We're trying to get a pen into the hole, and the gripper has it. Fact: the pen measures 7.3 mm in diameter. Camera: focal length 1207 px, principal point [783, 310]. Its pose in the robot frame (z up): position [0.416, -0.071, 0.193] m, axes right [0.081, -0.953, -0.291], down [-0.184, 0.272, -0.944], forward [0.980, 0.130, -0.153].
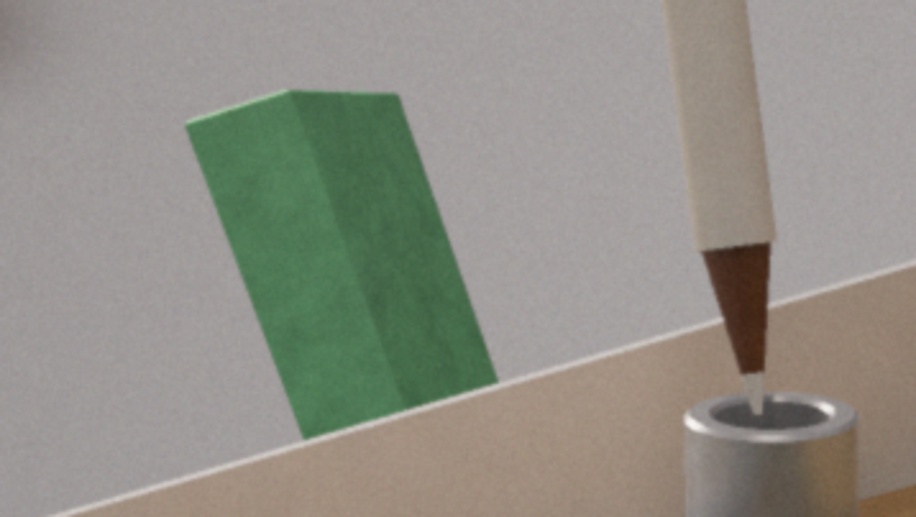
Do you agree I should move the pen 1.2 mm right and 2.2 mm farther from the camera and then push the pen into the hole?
No. Tilt the pen's tail end 7° right and 8° closer to the camera, pivoting on its leading end. Then make that move, and slide it straight in.
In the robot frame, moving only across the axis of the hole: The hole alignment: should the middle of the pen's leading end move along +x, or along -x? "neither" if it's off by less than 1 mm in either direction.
+x
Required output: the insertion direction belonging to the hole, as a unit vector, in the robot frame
[0.00, 0.29, -0.96]
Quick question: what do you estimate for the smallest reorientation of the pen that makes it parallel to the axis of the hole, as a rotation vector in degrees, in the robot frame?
[8, -7, -2]
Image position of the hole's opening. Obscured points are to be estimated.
[772, 411]
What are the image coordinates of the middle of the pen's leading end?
[758, 414]
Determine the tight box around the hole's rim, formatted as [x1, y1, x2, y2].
[713, 397, 830, 428]
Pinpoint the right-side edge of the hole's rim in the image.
[830, 411]
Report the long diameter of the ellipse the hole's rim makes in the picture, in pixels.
117
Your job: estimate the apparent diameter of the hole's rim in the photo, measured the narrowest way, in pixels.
31
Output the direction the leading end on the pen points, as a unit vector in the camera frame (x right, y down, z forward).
[0.13, 0.99, 0.04]
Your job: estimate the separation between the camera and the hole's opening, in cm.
10.9 cm
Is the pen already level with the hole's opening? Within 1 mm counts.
yes
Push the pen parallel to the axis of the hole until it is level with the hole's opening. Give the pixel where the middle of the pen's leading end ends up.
[758, 418]
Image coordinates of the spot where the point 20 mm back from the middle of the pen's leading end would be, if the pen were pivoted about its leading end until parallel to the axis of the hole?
[757, 186]
